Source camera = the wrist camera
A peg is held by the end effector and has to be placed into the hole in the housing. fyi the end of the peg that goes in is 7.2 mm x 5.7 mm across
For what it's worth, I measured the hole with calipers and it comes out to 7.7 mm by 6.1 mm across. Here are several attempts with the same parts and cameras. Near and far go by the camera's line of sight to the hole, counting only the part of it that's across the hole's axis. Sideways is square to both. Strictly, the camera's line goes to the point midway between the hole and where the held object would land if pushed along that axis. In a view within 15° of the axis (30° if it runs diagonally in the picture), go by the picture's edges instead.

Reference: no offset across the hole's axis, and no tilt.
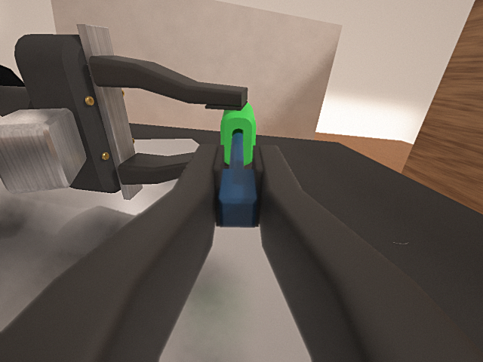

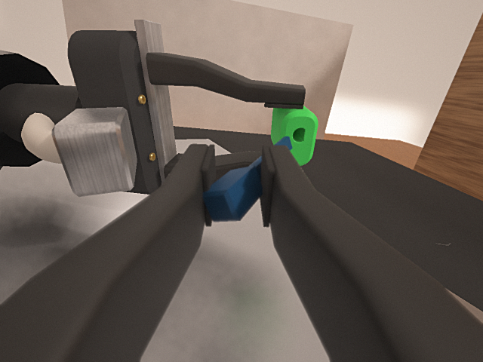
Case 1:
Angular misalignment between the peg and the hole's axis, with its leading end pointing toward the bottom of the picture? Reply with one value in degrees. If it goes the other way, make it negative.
0.4
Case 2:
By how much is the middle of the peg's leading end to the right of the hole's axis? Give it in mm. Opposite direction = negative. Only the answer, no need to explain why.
-7.7
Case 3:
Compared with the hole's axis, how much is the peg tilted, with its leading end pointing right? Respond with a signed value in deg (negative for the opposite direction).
28.6
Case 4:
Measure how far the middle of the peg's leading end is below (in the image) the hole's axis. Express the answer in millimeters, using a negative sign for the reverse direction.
2.0
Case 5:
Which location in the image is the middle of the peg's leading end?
(287, 143)
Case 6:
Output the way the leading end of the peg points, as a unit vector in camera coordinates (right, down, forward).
[0.47, -0.42, 0.78]
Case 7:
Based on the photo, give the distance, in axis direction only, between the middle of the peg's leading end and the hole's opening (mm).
6.3 mm

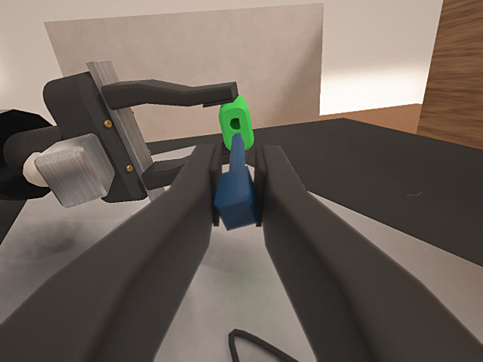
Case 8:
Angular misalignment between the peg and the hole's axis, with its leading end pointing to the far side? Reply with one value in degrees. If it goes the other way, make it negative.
-0.3
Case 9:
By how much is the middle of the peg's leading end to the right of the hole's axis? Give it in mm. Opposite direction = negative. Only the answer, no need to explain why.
0.9
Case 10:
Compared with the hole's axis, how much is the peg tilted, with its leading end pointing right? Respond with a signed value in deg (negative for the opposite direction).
1.7
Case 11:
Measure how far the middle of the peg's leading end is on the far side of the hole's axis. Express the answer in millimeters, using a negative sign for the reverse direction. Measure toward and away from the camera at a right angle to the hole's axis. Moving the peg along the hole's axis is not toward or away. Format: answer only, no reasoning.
0.9
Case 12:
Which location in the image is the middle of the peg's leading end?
(238, 139)
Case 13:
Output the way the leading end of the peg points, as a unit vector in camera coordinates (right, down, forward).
[-0.01, -0.49, 0.87]
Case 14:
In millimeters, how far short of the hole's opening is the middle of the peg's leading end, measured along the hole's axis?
Can't tell exactly when looking along the axis: probably 22 to 38 mm. A look from the side would help.

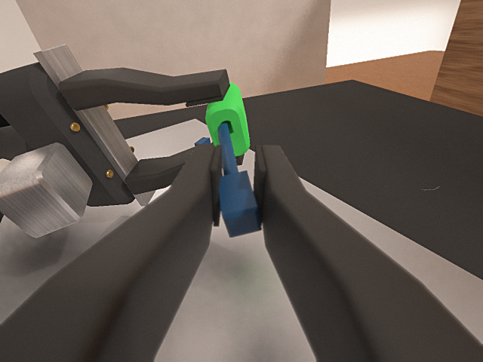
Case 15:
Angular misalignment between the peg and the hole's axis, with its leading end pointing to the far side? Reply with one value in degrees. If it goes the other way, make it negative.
1.3
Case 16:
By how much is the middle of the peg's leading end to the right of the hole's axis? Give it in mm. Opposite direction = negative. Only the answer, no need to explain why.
-1.4
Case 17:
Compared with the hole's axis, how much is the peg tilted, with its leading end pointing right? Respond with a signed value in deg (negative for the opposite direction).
-5.5
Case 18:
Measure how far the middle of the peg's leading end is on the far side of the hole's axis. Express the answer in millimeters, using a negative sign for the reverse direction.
0.5
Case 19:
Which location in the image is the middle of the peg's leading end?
(224, 129)
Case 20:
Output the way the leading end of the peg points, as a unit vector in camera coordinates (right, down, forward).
[-0.14, -0.60, 0.79]
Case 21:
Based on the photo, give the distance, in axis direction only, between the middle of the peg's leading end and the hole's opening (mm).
0.9 mm

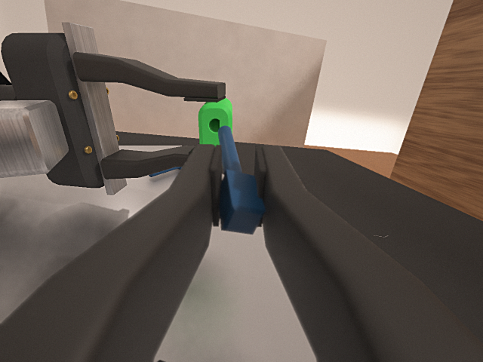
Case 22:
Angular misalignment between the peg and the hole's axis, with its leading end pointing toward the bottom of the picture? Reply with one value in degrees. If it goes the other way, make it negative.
-9.7
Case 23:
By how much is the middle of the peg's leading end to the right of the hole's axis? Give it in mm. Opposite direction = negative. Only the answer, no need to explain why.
5.8
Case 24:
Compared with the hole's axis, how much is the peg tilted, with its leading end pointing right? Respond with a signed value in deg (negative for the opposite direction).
-6.4
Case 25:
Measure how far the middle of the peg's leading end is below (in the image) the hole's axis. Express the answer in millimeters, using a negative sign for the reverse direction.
-0.1
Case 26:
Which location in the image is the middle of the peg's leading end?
(224, 132)
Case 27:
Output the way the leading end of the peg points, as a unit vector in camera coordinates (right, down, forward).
[-0.14, -0.57, 0.81]
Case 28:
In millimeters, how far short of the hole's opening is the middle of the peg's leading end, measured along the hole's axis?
Can't tell exactly when looking along the axis: probably 11 to 26 mm. A look from the side would help.

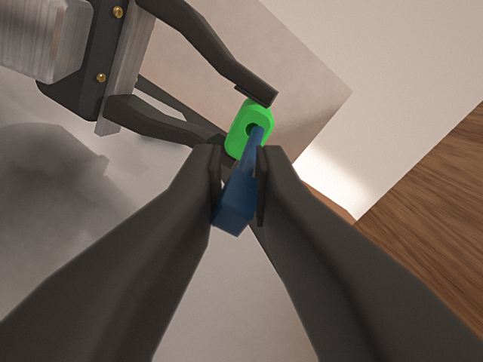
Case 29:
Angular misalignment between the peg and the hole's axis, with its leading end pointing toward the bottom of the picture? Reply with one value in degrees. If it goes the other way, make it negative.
-8.8
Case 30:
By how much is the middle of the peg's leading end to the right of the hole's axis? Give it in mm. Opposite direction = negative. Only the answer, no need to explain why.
2.9
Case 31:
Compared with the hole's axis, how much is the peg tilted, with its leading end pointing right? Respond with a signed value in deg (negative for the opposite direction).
8.0
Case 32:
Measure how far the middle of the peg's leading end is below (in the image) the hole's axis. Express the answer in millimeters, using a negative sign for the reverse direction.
0.0
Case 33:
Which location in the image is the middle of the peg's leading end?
(258, 132)
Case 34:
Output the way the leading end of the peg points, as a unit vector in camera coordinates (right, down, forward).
[0.19, -0.57, 0.80]
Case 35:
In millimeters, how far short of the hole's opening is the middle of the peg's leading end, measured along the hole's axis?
Can't tell exactly when looking along the axis: probably 0 to 13 mm. A look from the side would help.

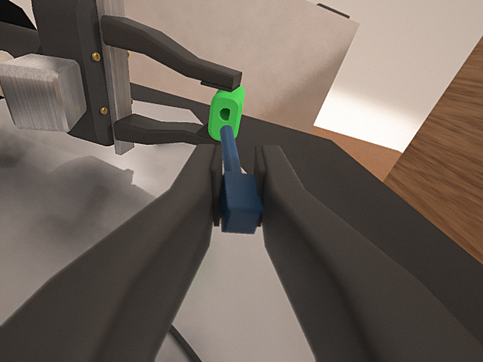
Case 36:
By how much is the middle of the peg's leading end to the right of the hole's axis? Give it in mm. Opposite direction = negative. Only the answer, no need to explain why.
3.7
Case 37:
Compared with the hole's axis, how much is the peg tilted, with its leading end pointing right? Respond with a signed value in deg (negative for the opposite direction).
-10.5
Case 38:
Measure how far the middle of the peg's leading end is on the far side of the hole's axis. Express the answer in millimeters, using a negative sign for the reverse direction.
-1.6
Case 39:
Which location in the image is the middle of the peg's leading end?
(226, 131)
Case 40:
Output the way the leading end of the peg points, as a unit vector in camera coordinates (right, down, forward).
[-0.12, -0.58, 0.81]
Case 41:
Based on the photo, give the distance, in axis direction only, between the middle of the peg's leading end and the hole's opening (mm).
28.1 mm

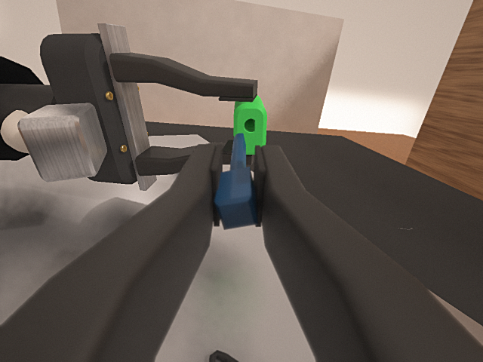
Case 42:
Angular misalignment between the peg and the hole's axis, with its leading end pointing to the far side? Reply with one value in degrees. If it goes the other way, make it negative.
0.7
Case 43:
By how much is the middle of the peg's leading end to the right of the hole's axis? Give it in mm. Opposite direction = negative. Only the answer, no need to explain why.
-6.0
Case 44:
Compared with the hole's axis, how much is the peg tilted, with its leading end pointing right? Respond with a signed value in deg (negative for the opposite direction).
1.1
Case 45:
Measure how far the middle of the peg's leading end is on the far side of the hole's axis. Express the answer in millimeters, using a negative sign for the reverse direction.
2.0
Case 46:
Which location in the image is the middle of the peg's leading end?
(240, 139)
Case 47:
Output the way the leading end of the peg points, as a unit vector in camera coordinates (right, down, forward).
[0.01, -0.48, 0.87]
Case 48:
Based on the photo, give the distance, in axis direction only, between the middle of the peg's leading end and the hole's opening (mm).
16.4 mm
